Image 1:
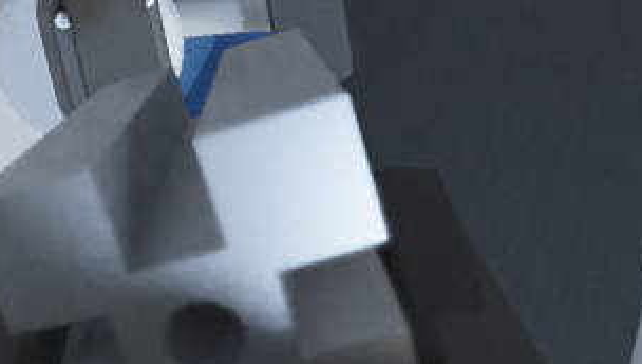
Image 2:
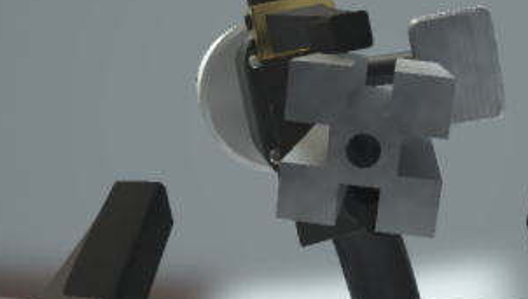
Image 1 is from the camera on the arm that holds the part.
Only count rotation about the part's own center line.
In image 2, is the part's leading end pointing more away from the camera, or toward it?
toward

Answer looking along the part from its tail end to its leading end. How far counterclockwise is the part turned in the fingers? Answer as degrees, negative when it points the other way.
17
